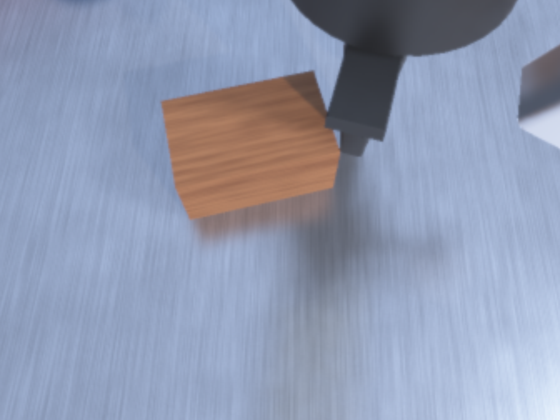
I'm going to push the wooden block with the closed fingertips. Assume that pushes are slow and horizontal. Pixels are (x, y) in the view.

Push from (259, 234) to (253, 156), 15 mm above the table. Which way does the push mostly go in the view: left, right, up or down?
up

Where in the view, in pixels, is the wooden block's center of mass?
(250, 146)

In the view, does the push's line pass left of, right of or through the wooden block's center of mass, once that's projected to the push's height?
Through it

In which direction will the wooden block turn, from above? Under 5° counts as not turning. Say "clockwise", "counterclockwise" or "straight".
straight
